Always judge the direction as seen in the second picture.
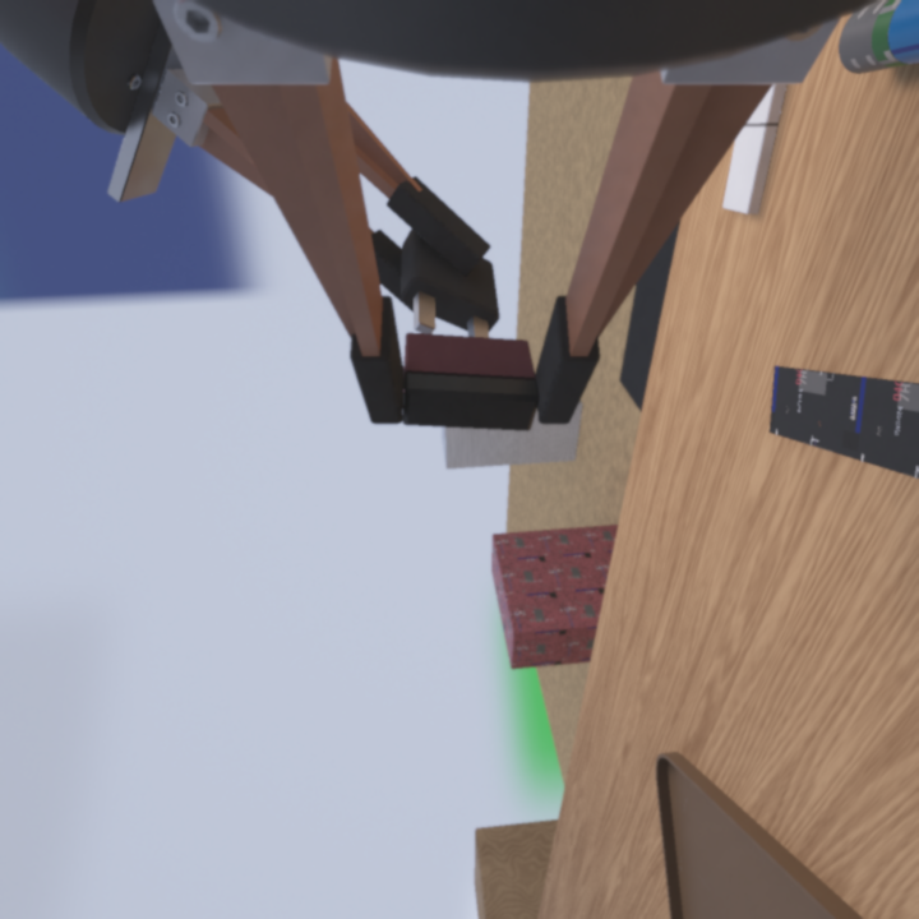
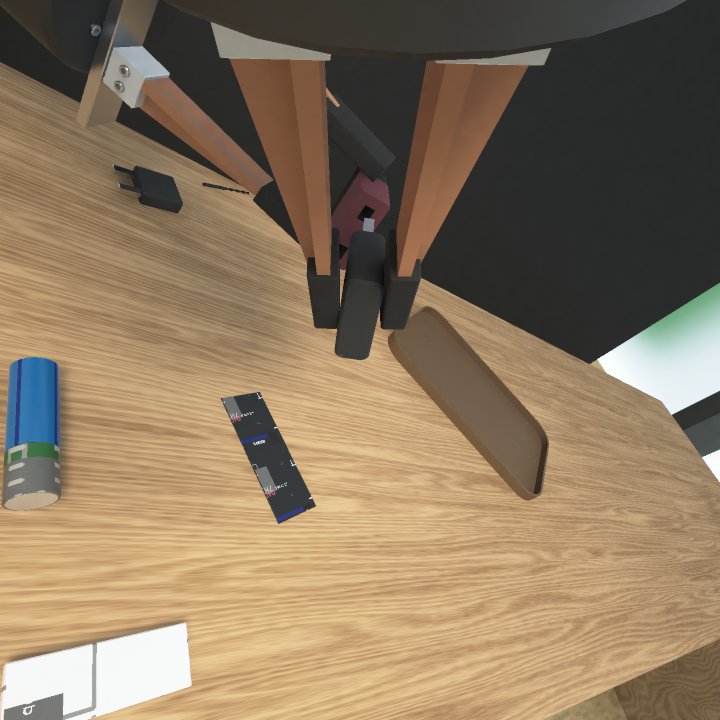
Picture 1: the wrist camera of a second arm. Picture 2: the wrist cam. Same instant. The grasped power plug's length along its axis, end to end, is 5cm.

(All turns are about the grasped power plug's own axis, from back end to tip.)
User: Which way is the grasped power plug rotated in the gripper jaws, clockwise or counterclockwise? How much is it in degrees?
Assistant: Clockwise, 7 degrees

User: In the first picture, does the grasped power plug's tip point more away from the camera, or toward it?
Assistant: Toward
